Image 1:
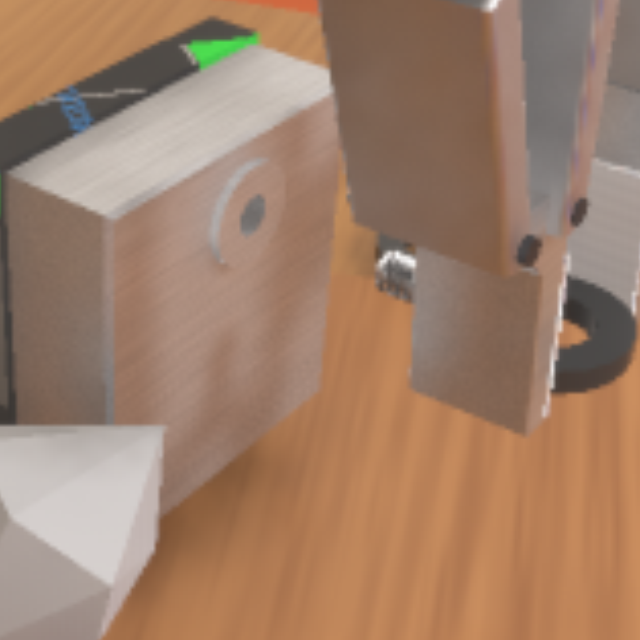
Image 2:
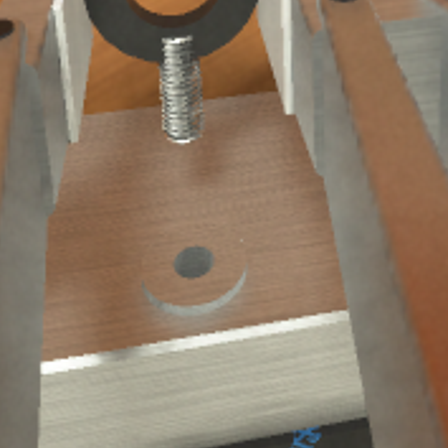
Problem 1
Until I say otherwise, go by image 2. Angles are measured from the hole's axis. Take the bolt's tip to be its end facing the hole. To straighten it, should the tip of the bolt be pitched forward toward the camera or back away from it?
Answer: The tip should be pitched forward toward the camera.

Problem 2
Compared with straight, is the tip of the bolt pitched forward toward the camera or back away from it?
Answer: The tip is pitched back away from the camera.
